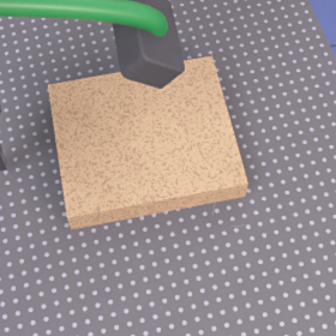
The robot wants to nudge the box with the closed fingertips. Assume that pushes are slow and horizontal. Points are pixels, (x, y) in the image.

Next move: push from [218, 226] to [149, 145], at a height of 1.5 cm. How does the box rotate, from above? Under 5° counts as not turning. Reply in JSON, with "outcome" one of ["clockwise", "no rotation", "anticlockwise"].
{"outcome": "no rotation"}
